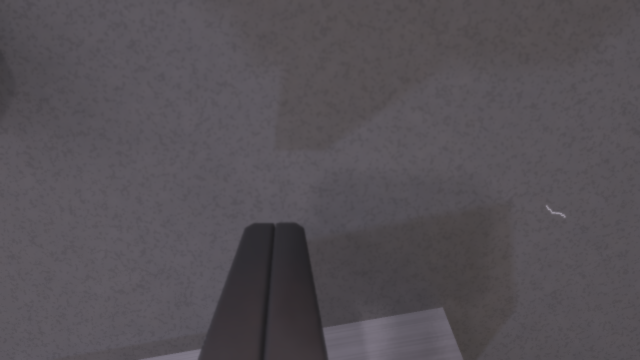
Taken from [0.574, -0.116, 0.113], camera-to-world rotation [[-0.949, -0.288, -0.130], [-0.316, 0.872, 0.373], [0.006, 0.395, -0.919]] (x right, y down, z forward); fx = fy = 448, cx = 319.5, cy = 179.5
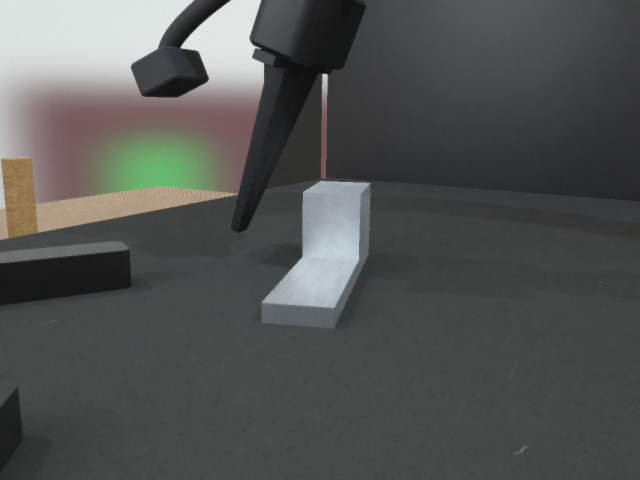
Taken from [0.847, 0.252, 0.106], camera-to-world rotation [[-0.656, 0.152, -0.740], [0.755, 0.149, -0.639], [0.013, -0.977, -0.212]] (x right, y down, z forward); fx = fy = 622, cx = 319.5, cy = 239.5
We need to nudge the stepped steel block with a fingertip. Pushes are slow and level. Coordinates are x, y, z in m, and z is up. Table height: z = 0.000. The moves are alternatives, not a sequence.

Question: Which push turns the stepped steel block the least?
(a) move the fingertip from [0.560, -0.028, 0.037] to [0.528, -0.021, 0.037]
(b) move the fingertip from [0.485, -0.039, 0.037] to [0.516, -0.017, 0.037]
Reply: (b)
